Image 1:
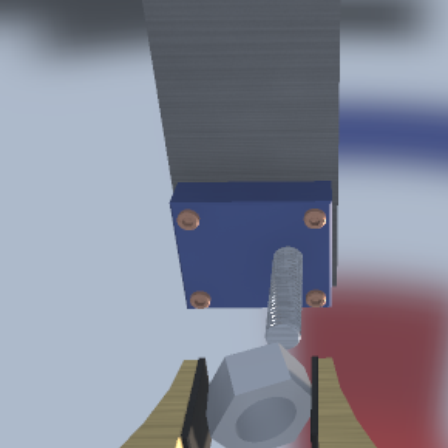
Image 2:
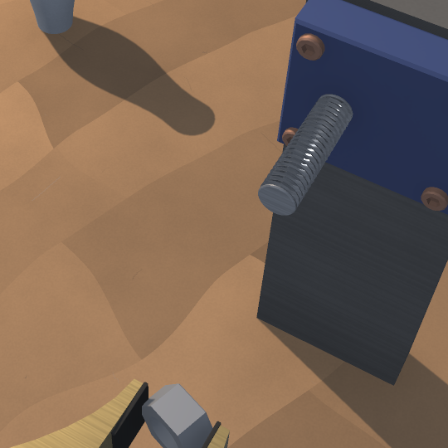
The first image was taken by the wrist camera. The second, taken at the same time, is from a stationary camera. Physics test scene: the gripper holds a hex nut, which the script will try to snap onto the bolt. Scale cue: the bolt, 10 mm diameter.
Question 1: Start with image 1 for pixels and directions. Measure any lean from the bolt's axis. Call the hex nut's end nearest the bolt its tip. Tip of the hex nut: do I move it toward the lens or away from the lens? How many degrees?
Toward the lens, 3.1°
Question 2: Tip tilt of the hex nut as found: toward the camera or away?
As found, the tip is tilted 3.1° away from the camera.
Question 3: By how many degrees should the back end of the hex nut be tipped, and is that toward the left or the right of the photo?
18.9°, toward the left.
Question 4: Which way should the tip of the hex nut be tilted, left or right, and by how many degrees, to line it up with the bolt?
Right, 18.9 degrees
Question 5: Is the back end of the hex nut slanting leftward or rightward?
It slants rightward.
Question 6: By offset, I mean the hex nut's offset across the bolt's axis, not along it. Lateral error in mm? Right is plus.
-5.3 mm
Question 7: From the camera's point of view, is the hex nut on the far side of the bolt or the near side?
The near side
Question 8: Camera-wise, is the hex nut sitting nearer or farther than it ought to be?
nearer
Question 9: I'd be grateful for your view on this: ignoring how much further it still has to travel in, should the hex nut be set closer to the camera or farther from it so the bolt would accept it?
farther
